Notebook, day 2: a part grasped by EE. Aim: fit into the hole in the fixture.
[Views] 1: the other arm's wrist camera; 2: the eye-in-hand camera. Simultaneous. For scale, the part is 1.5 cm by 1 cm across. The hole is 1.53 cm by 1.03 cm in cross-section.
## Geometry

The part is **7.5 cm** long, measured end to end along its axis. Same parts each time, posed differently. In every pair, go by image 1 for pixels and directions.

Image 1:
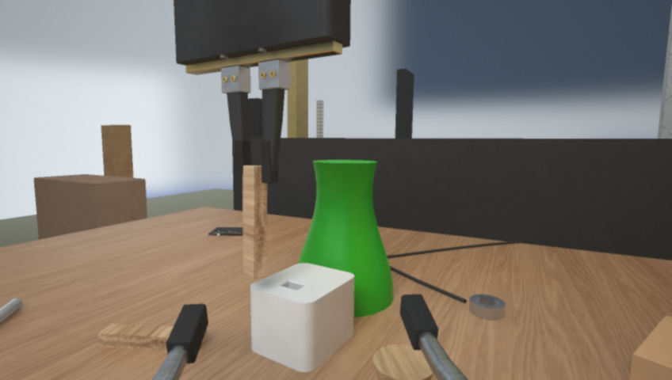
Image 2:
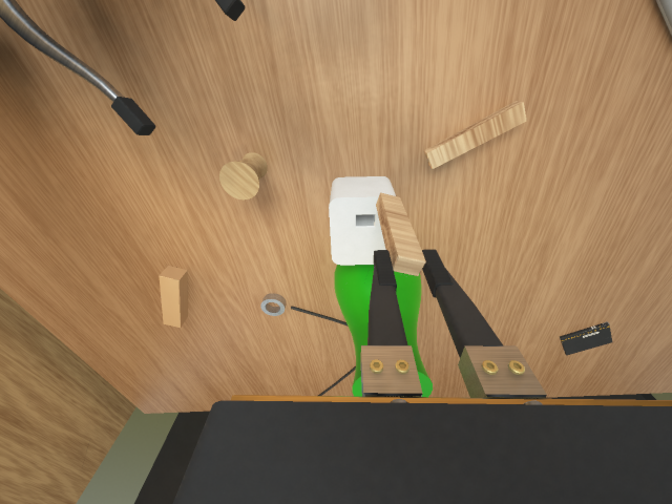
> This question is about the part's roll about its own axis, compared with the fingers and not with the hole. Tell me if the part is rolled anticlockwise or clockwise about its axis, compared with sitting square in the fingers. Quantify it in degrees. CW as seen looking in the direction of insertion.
Clockwise, 16°
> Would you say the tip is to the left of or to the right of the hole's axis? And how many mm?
Left, 26.0 mm
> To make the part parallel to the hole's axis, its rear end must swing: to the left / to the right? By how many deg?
Left, 1°
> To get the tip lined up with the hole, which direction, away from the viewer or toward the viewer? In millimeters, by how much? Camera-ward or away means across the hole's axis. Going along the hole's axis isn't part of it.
Away, 6.2 mm
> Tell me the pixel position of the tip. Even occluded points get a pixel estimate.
(254, 275)

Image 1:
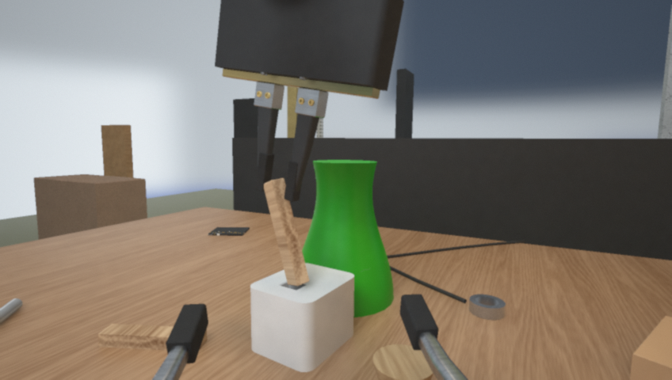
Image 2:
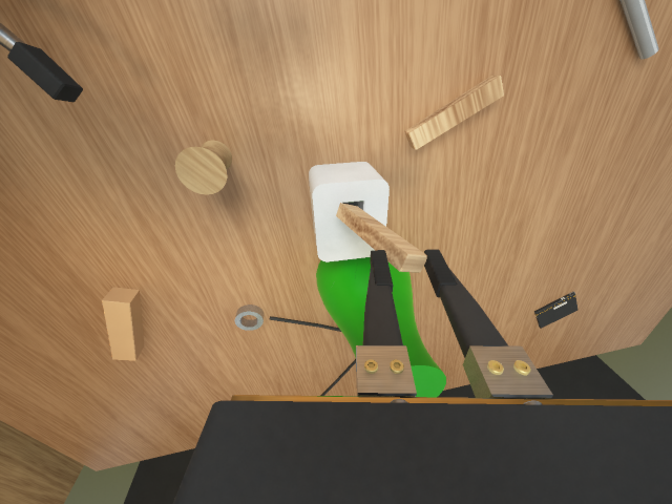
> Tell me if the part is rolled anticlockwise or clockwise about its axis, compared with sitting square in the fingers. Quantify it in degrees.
Clockwise, 22°
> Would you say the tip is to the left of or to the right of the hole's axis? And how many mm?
Right, 4.4 mm
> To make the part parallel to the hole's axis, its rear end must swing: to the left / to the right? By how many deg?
Right, 14°
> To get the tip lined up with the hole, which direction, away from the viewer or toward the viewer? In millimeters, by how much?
Away, 3.7 mm
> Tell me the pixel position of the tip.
(298, 283)

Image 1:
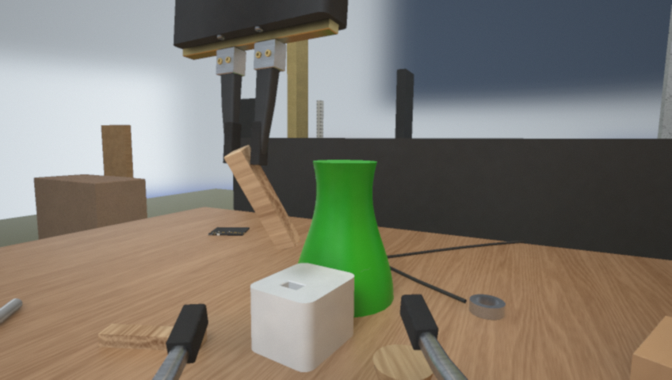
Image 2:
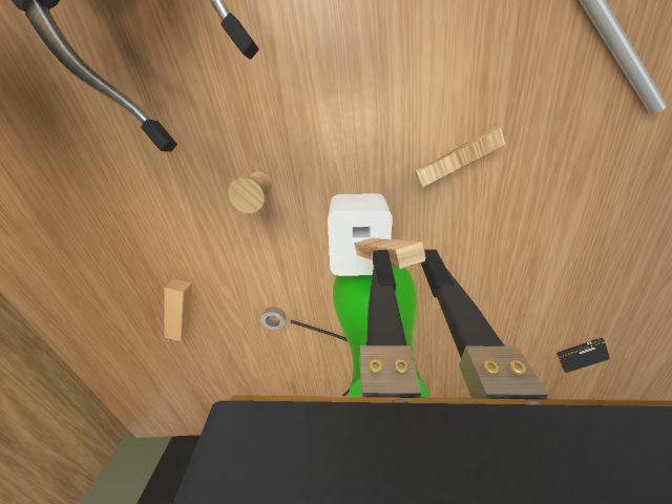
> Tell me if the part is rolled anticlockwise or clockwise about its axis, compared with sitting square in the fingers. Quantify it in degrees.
Anticlockwise, 13°
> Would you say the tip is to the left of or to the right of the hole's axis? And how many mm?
Left, 2.0 mm
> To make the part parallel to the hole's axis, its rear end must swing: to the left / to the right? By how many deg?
Right, 27°
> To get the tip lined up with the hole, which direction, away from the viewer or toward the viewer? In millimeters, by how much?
Away, 1.2 mm
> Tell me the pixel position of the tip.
(289, 245)

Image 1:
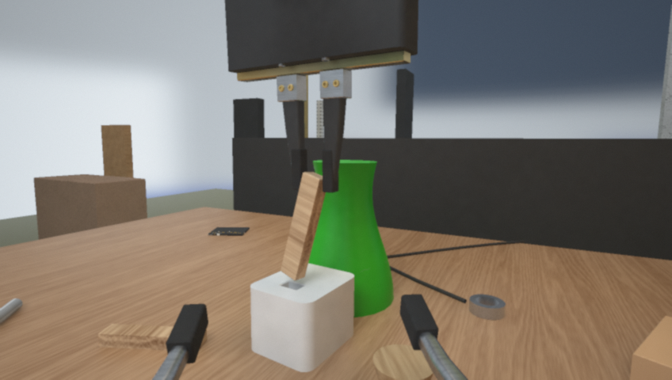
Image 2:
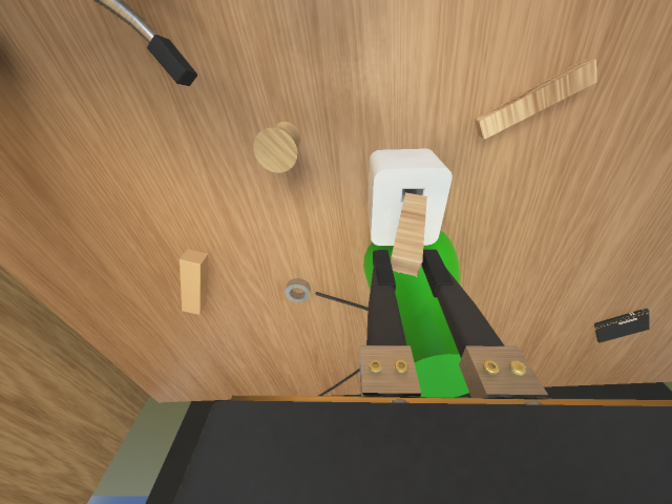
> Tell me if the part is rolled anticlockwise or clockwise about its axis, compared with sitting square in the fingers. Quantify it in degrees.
Clockwise, 5°
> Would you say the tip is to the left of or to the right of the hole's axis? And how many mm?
0.0 mm
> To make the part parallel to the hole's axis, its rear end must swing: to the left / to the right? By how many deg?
Left, 12°
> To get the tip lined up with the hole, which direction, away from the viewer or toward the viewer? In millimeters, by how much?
Toward, 0.1 mm
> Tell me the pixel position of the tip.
(292, 274)
